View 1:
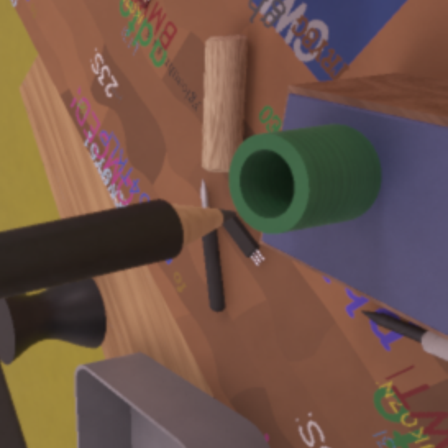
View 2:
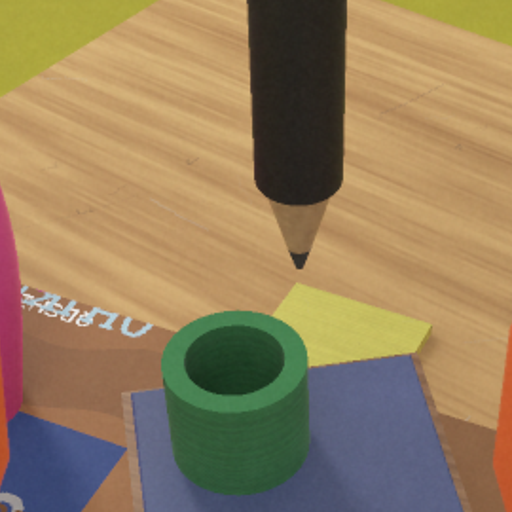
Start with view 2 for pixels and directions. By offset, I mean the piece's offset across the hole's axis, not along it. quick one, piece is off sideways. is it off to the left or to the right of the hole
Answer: to the right
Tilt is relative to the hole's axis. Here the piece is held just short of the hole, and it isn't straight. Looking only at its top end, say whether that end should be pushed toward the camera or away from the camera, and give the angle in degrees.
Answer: Away from the camera, 2°
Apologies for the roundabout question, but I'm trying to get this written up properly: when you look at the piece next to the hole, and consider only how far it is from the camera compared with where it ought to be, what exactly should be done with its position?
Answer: Move it closer to the camera
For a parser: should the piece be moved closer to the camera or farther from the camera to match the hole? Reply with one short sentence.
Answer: It should be moved closer to the camera.
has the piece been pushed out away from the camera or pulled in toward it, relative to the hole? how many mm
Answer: pushed out away from the camera, 1.1 mm
